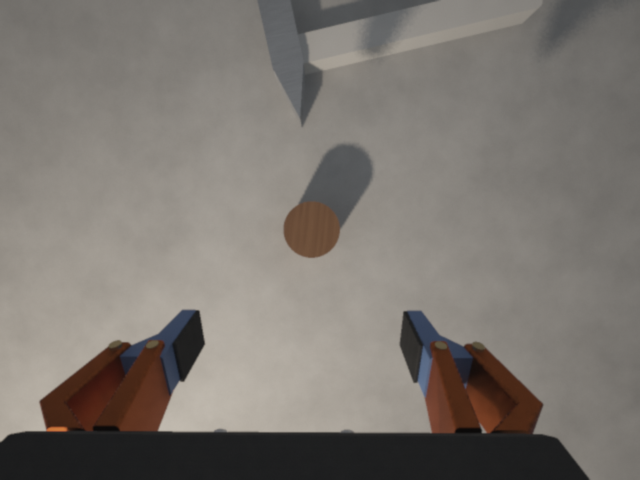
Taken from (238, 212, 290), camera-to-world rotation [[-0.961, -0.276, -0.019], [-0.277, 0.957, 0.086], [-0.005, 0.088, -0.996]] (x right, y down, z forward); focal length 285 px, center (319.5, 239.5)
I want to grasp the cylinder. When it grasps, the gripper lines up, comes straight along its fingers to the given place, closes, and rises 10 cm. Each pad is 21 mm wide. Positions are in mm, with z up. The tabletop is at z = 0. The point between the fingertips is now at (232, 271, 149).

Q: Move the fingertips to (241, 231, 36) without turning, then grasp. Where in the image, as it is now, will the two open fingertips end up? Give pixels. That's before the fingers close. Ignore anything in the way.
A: (255, 234) and (369, 234)

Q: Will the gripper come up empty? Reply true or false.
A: false
